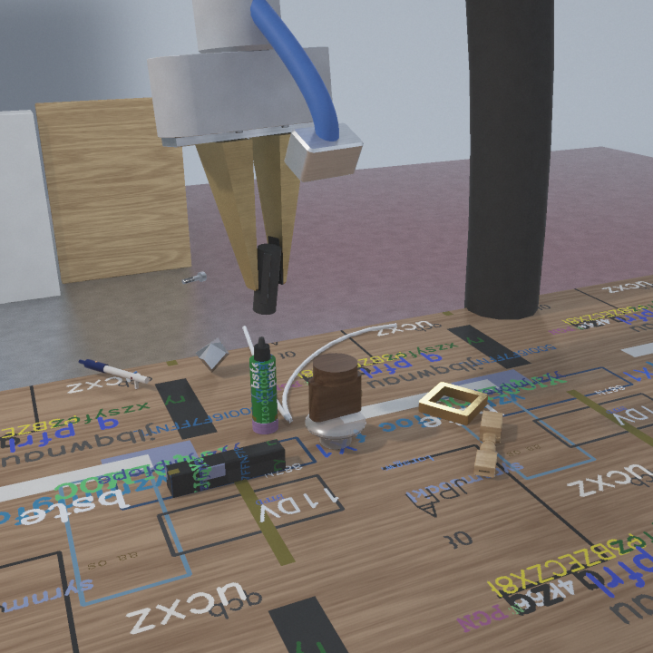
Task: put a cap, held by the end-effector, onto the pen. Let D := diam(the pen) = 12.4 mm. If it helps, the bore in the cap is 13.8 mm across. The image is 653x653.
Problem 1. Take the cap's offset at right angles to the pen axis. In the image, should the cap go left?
Yes

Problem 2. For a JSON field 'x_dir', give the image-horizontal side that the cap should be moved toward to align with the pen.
left

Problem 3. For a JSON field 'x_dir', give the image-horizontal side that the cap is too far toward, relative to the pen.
right

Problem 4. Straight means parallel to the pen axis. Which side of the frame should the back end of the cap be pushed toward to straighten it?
Left
